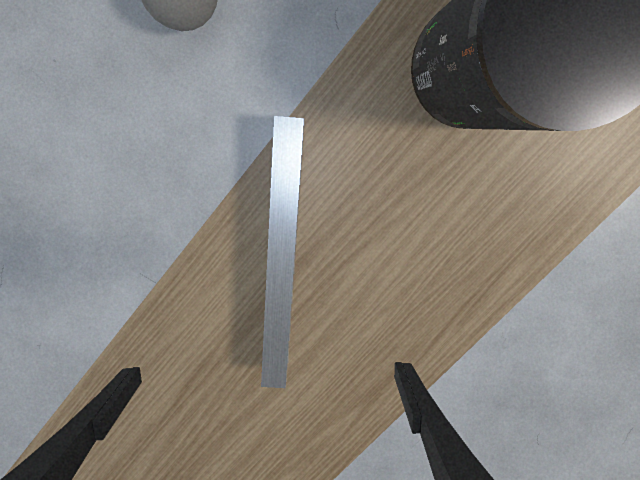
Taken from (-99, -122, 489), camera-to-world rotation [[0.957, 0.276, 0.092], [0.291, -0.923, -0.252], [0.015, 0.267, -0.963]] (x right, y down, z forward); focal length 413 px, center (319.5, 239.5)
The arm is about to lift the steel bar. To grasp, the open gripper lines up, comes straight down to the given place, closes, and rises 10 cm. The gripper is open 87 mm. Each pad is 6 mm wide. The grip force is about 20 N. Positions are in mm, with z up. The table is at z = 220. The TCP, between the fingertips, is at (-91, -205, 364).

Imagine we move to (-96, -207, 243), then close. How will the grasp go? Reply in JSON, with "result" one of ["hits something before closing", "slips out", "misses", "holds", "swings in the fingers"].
{"result": "holds"}

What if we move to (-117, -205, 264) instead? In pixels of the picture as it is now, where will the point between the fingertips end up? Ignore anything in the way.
(242, 260)

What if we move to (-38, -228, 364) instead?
(391, 460)
